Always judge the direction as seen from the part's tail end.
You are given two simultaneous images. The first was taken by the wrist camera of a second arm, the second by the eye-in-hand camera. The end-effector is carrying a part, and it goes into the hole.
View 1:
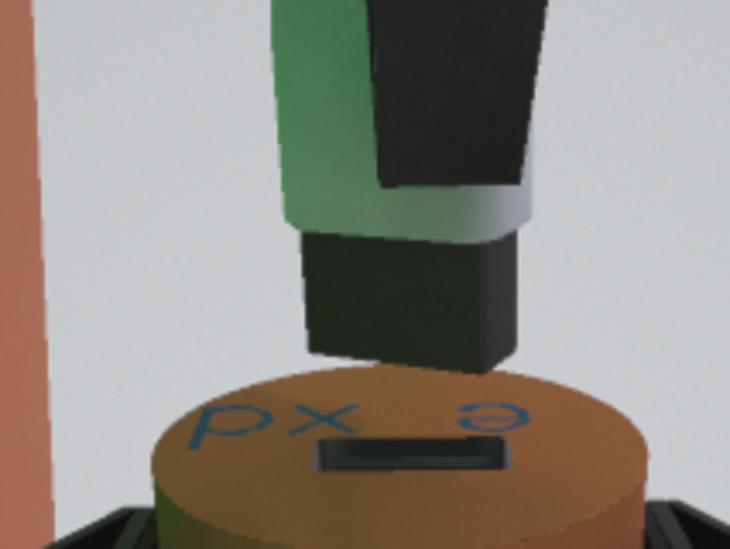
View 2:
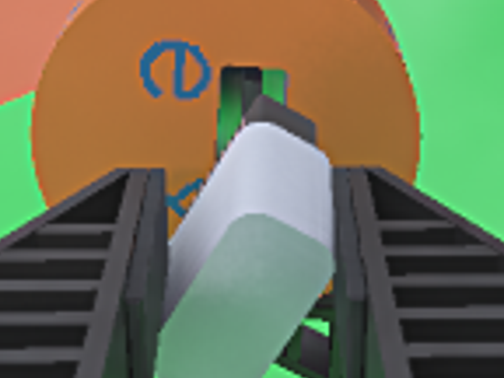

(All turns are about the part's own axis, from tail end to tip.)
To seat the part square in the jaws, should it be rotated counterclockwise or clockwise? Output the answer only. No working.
counterclockwise
